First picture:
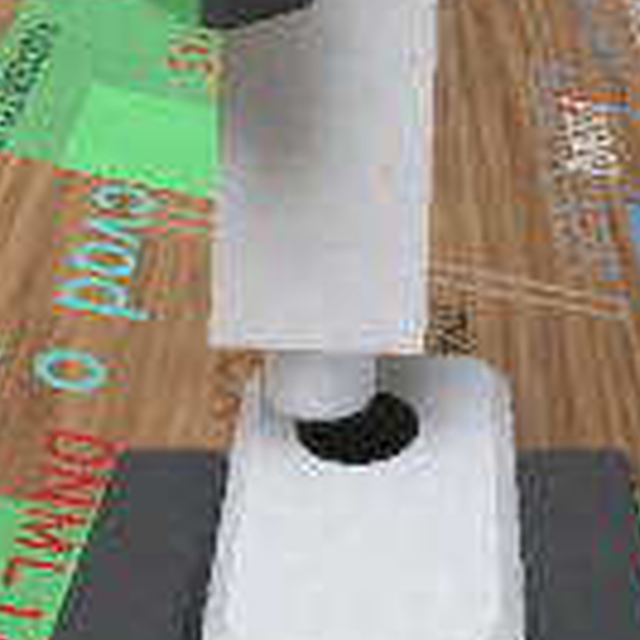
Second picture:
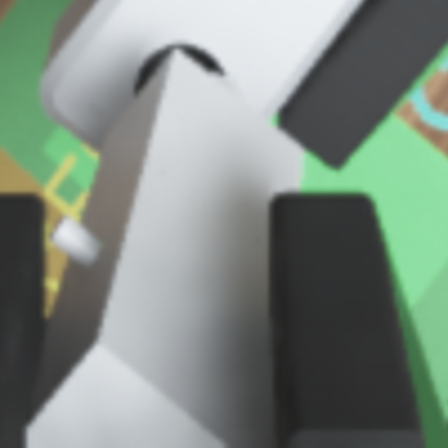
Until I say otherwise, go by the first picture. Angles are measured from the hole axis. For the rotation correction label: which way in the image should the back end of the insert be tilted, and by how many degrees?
Left, 2°
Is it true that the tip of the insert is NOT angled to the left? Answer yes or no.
no
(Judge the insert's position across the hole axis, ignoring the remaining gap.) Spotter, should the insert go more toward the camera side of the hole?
No
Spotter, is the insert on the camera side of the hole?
Yes
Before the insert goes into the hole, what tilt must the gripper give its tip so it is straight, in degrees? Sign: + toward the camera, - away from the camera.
-6°
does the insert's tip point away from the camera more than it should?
no
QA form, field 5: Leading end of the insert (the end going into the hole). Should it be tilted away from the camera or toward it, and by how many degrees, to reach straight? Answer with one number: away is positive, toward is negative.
6°
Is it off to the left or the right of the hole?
left
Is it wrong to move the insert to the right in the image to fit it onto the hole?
No
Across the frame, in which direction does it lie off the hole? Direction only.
left
